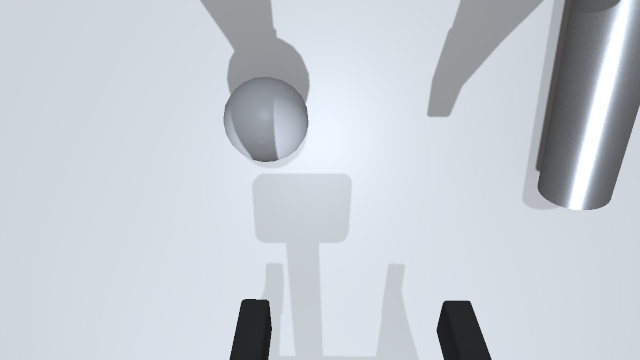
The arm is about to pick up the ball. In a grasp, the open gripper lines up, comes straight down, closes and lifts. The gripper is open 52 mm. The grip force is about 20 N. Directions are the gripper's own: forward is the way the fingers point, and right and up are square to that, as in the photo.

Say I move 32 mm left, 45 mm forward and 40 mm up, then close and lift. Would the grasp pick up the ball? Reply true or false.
false

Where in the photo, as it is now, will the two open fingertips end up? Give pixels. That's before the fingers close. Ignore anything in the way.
[184, 132] and [333, 133]

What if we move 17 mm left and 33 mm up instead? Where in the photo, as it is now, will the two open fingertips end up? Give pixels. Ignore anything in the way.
[200, 233] and [395, 234]

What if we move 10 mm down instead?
[272, 334] and [434, 335]

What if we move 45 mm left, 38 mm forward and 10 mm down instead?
[170, 252] and [300, 253]
